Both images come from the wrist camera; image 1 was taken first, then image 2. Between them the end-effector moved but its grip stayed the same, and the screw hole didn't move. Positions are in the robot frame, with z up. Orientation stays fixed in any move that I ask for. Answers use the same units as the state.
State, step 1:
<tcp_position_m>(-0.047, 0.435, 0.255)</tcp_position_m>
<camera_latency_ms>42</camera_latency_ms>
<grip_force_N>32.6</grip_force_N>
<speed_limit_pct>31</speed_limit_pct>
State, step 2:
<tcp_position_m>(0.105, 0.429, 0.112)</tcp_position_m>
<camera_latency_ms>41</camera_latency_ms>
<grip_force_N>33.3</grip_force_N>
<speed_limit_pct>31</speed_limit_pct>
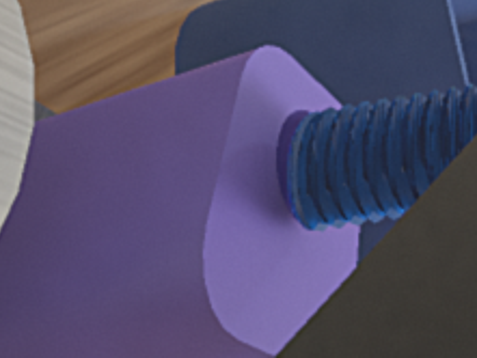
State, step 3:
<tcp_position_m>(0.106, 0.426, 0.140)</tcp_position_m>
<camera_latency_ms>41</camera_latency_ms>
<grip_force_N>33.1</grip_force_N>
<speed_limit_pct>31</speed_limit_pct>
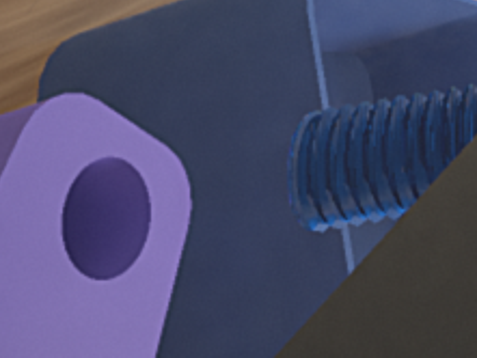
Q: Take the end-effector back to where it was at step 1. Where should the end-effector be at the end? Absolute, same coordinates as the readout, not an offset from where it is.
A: (-0.047, 0.435, 0.255)
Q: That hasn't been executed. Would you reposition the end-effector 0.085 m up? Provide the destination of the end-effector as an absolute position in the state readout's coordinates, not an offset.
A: (0.106, 0.426, 0.225)
